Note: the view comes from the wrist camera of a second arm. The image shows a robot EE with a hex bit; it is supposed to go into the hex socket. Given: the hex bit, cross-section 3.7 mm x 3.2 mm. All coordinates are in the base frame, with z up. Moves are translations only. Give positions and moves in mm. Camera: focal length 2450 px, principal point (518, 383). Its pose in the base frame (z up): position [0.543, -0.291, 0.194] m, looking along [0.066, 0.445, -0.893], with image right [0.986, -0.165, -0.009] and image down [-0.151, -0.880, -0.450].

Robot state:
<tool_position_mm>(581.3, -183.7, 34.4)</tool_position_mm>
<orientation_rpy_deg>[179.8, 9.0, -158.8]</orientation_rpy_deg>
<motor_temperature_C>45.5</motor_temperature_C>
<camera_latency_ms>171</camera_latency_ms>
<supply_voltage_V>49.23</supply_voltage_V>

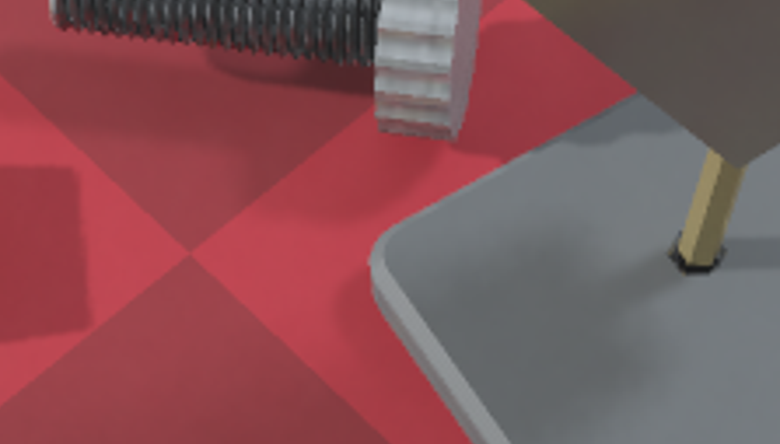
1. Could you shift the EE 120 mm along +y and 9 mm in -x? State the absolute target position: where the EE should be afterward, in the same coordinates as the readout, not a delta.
(572.3, -63.7, 34.4)
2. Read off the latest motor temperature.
45.5 C
